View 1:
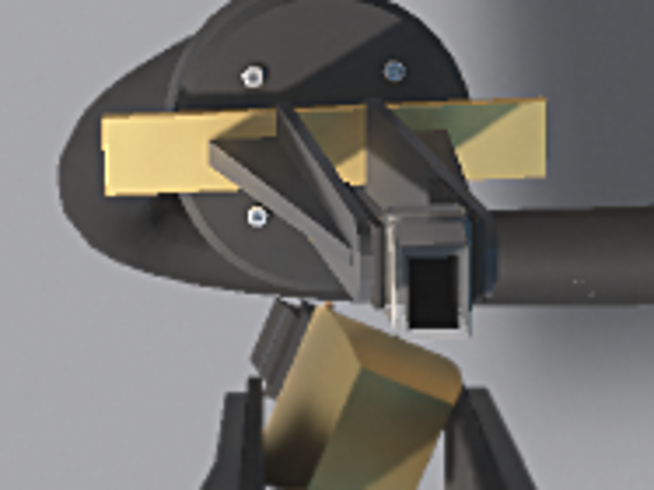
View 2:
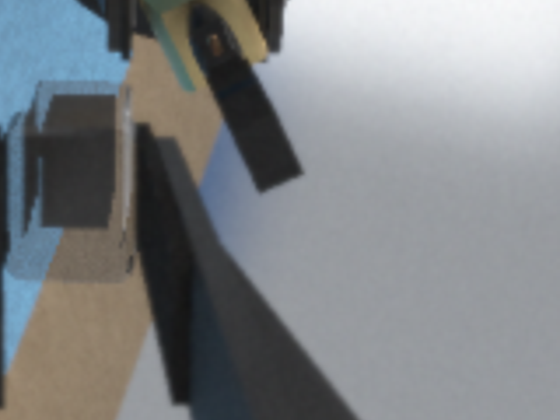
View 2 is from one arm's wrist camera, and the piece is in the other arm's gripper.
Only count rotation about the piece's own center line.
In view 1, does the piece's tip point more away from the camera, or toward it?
Away
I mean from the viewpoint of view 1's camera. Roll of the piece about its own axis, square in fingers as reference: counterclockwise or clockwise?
Clockwise
